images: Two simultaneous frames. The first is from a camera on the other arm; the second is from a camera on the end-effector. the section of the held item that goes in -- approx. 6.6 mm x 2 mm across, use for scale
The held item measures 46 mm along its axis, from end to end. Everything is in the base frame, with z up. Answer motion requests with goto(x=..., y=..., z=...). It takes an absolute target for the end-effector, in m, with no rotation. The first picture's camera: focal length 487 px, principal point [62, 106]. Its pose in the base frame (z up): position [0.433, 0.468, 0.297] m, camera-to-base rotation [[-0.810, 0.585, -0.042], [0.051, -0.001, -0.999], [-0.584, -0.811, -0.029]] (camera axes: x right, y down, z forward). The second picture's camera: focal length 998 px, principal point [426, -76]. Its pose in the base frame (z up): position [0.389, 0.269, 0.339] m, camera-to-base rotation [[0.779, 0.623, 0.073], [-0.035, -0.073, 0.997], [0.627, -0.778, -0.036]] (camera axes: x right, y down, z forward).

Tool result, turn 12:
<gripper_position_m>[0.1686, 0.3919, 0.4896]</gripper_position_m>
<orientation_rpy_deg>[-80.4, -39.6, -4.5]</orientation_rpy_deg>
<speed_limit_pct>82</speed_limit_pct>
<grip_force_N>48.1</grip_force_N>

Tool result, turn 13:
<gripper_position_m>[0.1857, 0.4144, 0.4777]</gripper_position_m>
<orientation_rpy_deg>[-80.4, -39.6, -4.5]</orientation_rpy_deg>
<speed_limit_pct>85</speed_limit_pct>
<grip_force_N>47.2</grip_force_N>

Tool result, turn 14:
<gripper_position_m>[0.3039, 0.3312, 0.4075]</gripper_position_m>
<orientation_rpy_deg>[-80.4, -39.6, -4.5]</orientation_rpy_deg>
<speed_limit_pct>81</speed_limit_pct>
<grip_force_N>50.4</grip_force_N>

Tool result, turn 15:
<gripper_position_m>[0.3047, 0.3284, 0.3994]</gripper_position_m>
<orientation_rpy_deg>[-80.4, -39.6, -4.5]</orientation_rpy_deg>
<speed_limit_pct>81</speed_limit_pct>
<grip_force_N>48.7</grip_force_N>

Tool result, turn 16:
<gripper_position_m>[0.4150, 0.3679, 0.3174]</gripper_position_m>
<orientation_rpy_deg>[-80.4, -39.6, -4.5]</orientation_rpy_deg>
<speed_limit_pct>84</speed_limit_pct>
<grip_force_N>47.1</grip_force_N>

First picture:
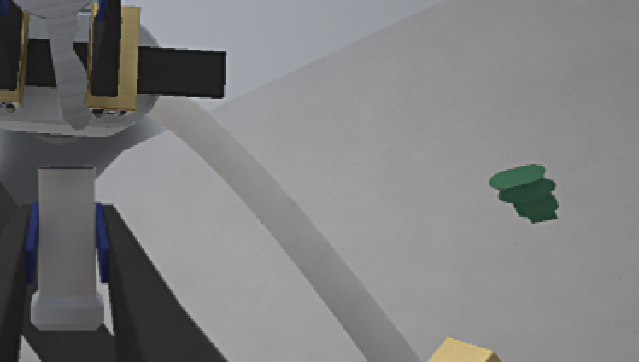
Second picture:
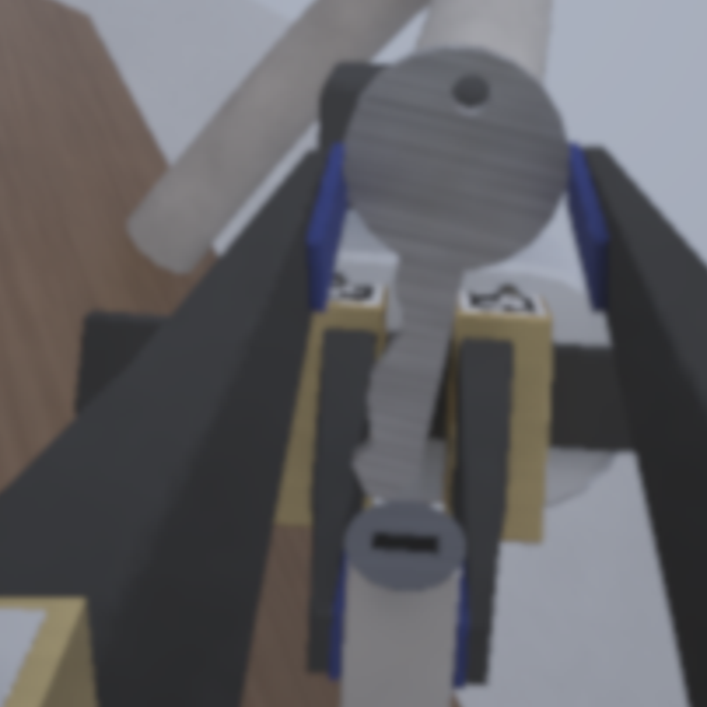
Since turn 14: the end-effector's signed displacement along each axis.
[0.1111, 0.0367, -0.0901]

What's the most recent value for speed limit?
84%
